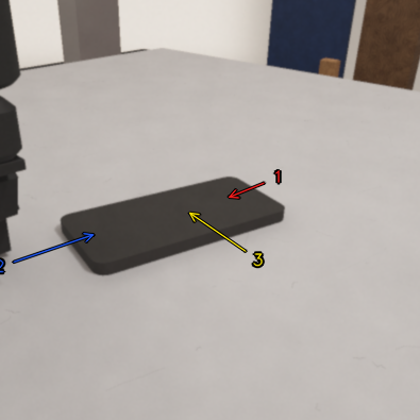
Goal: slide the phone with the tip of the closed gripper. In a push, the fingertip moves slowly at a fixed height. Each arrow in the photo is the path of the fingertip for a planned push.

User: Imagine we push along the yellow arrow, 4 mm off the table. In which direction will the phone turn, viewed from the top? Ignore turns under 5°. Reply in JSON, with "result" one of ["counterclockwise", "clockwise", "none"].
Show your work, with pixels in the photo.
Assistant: The push goes from [245, 251] to [190, 213].
In the photo, it goes mostly left.
The center of mass is at [176, 218].
The push's line passes above the center of mass.
Pushing left, above the center of mass, turns it counterclockwise.
Answer: {"result": "counterclockwise"}
